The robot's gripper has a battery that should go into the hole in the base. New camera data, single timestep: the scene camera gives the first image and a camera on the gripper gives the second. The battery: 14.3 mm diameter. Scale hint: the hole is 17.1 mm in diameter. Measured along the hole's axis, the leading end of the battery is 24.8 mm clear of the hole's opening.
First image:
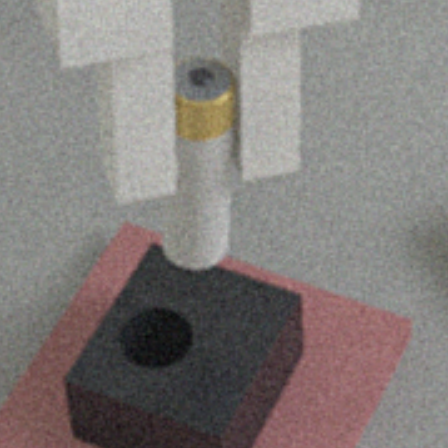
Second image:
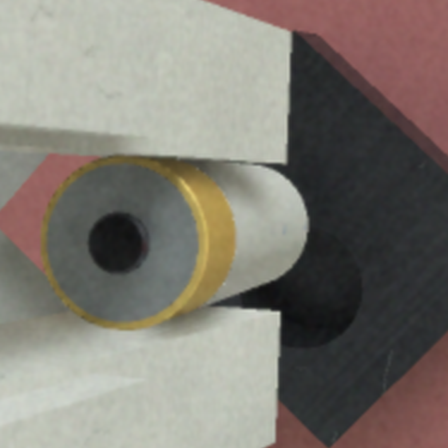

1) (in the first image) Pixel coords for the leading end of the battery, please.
(195, 245)

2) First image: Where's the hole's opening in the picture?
(155, 337)

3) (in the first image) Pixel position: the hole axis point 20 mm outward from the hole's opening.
(149, 279)

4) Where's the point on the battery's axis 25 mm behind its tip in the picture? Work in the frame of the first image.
(197, 164)

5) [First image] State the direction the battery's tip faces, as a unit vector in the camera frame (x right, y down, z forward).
[-0.03, 0.80, 0.60]

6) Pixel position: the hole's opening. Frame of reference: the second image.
(300, 287)

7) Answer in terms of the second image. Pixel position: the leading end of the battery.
(248, 224)

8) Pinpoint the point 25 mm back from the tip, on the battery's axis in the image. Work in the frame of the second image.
(196, 232)

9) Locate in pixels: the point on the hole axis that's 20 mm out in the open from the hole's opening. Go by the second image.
(273, 313)

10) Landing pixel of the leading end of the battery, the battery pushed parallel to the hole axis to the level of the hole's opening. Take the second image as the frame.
(285, 204)

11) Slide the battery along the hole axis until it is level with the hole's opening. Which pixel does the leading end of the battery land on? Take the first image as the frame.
(201, 317)

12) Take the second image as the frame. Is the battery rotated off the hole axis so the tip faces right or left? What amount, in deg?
0.1° right

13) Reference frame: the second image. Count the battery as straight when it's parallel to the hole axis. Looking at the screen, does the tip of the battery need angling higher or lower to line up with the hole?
Higher

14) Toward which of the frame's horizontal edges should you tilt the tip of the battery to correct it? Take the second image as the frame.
Toward the top edge

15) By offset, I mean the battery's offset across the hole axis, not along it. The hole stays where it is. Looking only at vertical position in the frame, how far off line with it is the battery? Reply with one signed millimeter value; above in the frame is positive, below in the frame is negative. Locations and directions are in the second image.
+11.3 mm

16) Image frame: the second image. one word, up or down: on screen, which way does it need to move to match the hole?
down

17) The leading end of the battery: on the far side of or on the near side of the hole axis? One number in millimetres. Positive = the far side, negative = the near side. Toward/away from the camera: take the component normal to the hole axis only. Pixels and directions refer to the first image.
+4.3
